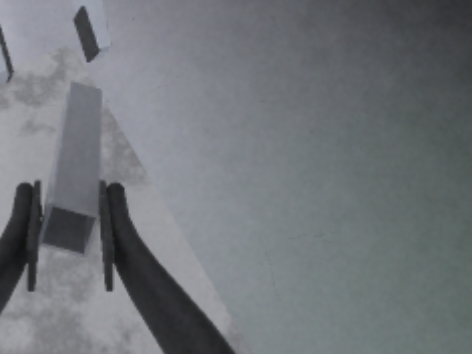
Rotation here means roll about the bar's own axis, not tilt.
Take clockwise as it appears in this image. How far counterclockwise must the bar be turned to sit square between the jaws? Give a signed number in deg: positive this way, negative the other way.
15.1
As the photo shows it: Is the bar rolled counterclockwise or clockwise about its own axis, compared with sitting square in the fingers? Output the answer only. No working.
clockwise
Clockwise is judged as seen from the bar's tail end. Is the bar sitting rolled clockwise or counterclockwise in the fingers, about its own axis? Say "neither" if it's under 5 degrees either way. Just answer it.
clockwise
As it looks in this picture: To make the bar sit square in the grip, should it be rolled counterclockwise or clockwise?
counterclockwise
